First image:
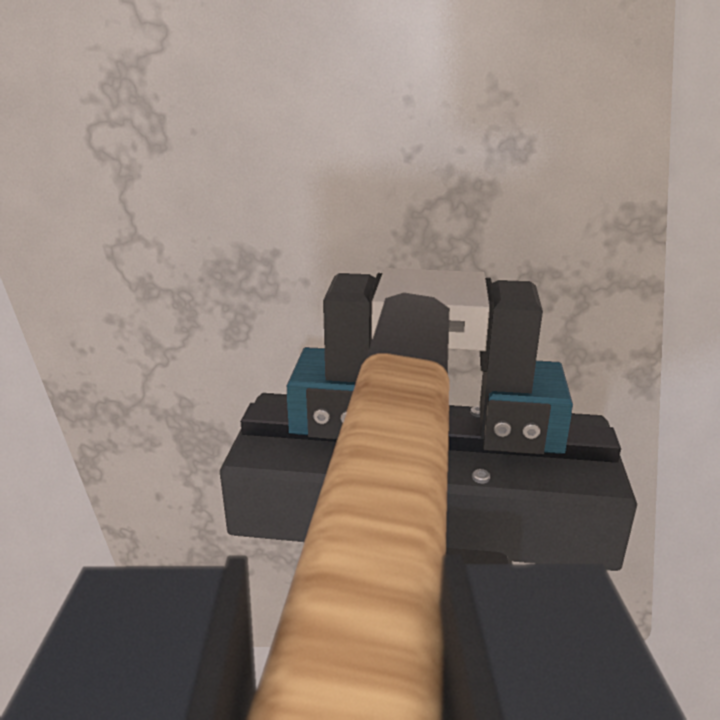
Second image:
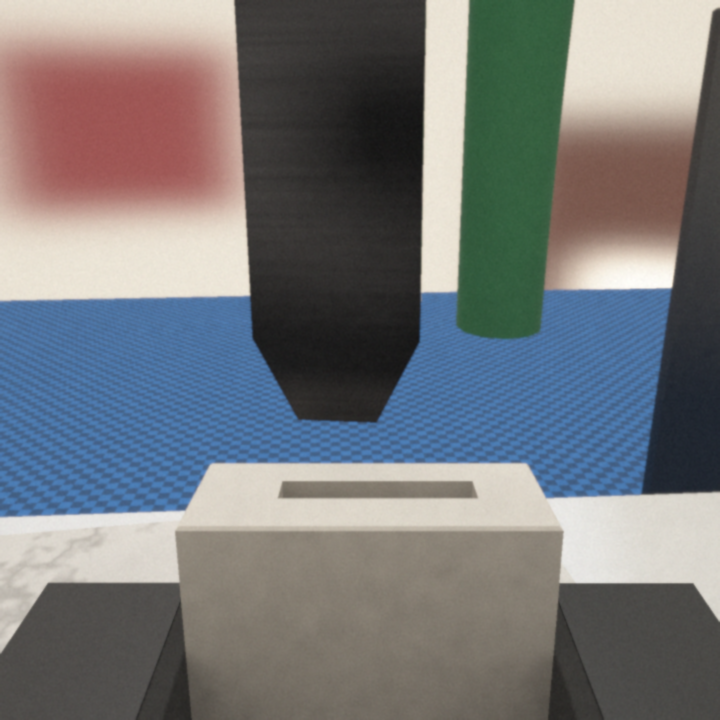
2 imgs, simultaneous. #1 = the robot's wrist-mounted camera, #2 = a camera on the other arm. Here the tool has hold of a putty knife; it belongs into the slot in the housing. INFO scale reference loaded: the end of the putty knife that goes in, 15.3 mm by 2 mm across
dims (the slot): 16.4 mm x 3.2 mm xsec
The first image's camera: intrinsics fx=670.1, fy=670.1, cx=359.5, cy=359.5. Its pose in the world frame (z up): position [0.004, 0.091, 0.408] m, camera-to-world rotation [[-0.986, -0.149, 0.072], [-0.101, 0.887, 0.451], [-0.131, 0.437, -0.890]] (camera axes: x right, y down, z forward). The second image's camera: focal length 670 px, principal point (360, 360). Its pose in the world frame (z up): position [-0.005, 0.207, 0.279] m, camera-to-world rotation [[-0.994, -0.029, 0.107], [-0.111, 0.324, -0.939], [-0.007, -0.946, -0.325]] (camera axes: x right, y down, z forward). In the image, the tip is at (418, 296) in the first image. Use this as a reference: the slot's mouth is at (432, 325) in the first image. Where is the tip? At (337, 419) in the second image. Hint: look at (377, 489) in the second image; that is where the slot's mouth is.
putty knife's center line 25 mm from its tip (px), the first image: (412, 332)
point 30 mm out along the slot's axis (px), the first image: (427, 372)
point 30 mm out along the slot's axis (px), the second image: (377, 109)
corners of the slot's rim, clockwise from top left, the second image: (282, 481), (472, 481), (478, 498), (277, 498)
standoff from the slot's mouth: 3.1 mm
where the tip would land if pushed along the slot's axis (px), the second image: (338, 449)
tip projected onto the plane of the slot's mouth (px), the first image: (419, 292)

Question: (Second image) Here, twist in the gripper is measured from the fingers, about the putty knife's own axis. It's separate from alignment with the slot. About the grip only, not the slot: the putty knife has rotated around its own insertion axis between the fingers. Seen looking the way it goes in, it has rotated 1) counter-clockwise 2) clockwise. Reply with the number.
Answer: 2

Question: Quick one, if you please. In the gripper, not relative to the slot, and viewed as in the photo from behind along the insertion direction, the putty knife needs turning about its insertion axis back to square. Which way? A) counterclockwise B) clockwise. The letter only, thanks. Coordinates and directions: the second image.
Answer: A

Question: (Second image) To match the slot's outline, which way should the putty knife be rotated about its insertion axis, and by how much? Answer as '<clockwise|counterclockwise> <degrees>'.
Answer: counterclockwise 6.4

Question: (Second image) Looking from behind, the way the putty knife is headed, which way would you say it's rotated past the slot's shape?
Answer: Clockwise.

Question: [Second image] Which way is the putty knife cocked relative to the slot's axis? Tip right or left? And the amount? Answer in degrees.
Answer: 0.1° right

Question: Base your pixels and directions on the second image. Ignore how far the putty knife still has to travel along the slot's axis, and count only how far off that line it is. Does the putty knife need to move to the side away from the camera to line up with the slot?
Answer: No

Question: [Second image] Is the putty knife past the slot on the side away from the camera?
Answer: Yes

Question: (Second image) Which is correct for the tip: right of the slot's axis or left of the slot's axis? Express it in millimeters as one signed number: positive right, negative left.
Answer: -3.5

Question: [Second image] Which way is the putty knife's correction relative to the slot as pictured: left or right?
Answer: Right
